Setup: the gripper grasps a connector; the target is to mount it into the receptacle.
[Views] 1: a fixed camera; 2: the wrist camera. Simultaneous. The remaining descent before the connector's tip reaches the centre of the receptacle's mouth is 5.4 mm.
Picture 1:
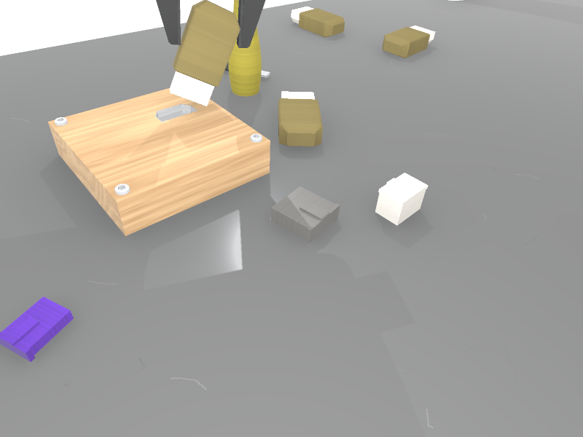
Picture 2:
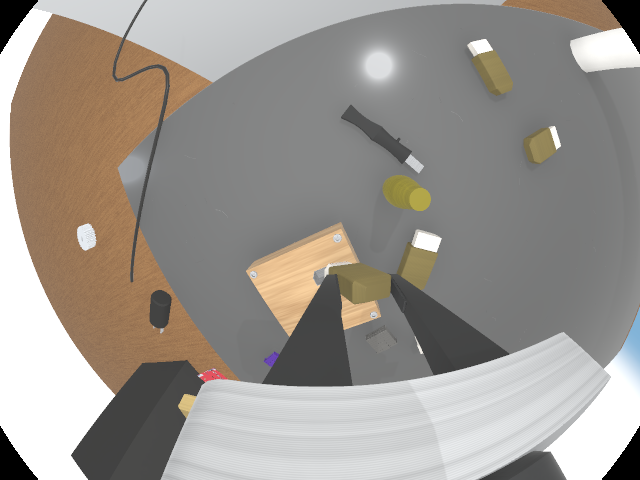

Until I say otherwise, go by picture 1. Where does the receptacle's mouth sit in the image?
(174, 111)
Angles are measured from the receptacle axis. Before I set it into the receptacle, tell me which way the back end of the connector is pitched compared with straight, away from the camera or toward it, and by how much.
Away from the camera by 11°
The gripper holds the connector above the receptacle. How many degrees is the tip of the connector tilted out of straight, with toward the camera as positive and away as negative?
+11°
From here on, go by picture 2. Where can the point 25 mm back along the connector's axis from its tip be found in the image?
(353, 278)
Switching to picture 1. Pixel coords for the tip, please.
(187, 97)
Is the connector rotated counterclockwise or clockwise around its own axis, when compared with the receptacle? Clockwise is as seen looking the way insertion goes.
clockwise
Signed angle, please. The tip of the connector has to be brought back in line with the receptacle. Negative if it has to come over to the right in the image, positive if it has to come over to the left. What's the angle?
-25°
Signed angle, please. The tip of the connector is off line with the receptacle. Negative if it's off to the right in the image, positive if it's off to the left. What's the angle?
25°
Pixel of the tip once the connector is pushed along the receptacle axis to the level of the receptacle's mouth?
(188, 105)
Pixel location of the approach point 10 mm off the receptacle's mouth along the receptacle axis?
(172, 96)
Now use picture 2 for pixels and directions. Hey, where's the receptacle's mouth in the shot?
(326, 274)
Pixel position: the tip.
(337, 269)
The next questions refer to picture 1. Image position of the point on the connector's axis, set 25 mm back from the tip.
(202, 57)
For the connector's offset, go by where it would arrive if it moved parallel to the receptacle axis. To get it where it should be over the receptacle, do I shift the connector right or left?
left
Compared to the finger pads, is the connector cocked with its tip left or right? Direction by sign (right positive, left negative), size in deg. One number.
-20
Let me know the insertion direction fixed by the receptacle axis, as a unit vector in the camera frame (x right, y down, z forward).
[-0.05, 0.75, 0.66]
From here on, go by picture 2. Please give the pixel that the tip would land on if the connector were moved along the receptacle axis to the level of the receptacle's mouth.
(338, 266)
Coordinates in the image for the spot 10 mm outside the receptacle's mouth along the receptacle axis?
(326, 280)
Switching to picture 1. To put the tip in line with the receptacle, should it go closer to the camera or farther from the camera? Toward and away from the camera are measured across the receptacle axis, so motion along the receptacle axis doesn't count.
closer
